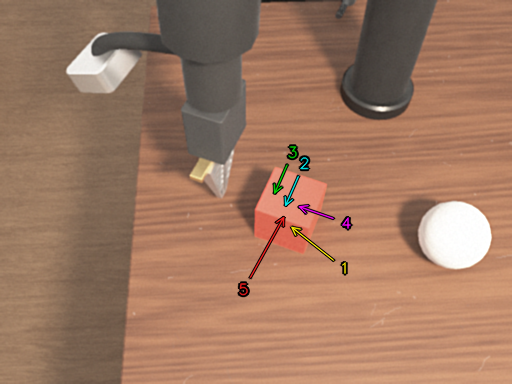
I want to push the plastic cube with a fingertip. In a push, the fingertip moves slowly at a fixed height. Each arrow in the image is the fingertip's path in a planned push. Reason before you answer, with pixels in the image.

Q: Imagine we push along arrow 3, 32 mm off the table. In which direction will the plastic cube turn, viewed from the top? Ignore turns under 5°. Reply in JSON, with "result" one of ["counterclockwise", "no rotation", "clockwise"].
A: Center of mass: [289, 211]
Path: [287, 164] to [274, 192]
Looking along the push, its line passes 21 mm right of the center of mass.
Pushing on the right turns it counterclockwise.
Answer: {"result": "counterclockwise"}
